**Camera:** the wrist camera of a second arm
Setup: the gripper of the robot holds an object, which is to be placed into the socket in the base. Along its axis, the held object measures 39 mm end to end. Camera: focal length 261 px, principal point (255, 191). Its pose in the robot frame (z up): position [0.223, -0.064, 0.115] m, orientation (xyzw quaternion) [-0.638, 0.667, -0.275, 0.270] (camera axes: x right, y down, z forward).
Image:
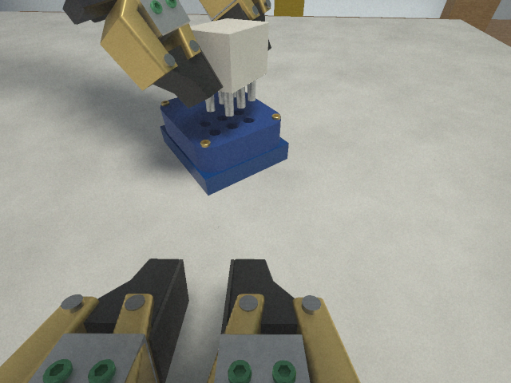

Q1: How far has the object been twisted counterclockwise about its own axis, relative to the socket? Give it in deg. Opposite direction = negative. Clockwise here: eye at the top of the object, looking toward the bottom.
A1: 27
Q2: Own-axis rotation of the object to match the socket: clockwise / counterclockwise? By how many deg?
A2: clockwise, 27°
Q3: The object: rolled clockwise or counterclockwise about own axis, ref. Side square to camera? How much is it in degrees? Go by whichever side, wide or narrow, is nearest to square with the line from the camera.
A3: clockwise, 33°
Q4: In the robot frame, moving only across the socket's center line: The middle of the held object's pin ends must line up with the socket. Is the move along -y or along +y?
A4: +y
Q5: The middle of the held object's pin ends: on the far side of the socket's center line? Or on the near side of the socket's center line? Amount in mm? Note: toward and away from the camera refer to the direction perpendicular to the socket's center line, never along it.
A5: near side, 6.8 mm
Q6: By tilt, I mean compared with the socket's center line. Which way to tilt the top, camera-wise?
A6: Toward the camera.
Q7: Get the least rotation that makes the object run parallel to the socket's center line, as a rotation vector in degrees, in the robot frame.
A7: [-1, -4, 0]
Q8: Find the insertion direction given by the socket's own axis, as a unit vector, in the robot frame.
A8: [0.00, 0.00, -1.00]
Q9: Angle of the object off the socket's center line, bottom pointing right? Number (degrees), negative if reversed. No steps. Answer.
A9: -1
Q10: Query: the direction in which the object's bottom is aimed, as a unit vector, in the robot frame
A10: [-0.08, 0.02, -1.00]
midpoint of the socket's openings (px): (227, 121)
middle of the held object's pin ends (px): (232, 104)
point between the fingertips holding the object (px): (233, 75)
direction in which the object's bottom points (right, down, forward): [-0.01, 0.76, 0.65]
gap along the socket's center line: 14.1 mm
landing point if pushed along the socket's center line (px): (233, 126)
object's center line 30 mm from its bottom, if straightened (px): (227, 46)
